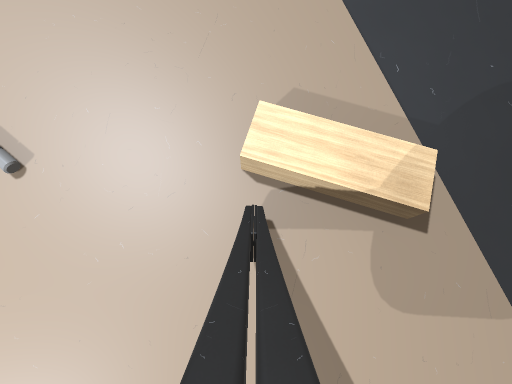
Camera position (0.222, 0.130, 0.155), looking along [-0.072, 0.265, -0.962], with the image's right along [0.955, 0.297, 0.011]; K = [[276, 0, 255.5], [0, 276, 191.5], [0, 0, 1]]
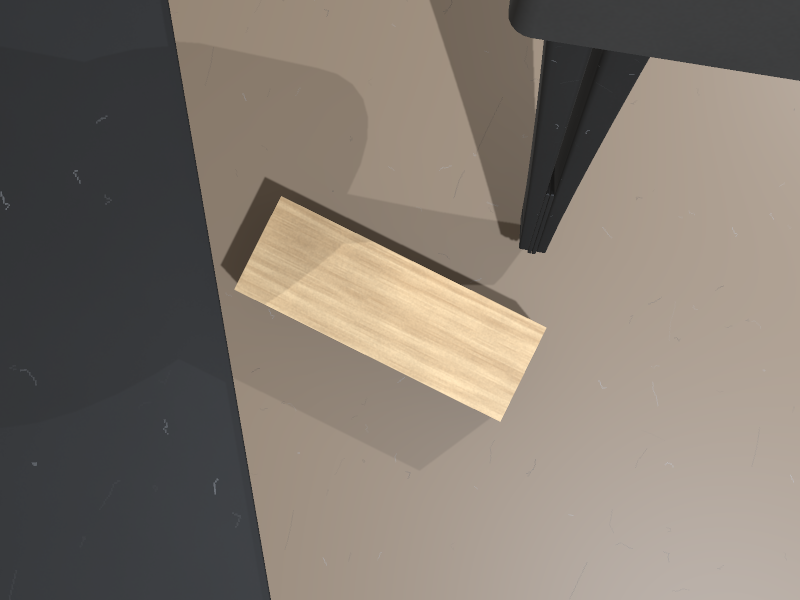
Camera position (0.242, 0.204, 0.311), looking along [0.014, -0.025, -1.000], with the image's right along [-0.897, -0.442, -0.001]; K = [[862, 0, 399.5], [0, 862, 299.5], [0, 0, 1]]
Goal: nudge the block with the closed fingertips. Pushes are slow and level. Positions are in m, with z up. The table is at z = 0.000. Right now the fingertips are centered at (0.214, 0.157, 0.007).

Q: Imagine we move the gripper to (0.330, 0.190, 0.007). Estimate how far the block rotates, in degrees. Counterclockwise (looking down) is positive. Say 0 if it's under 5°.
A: 0

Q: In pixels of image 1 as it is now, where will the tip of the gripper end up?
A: (473, 223)

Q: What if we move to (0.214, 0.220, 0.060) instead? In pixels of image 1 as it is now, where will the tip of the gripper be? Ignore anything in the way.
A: (299, 53)

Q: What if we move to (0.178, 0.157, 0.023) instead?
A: (185, 190)

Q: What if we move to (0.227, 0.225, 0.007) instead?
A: (307, 118)
